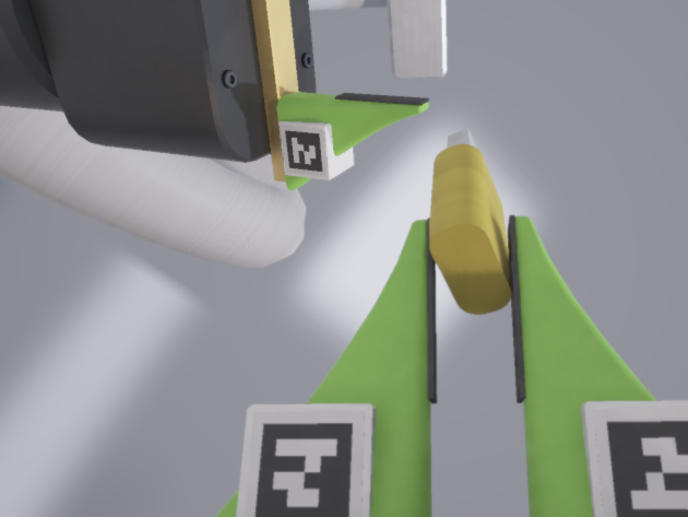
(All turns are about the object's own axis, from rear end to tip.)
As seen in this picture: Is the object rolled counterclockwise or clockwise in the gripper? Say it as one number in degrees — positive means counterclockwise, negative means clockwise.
+18
